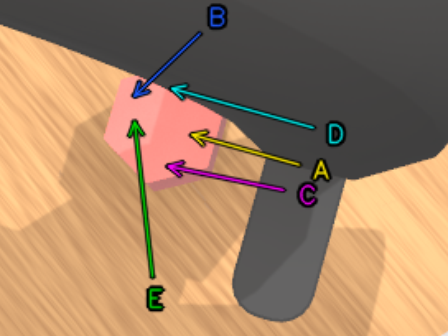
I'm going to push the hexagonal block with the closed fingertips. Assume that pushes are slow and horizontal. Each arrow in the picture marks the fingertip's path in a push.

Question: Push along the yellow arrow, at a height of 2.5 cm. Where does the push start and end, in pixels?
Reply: From [299, 164] to [192, 134]

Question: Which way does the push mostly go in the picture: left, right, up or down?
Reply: left

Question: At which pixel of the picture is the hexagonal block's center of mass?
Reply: [167, 129]

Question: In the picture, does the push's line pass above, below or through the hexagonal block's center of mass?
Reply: Through it

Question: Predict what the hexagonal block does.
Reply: It slides along with almost no turn.
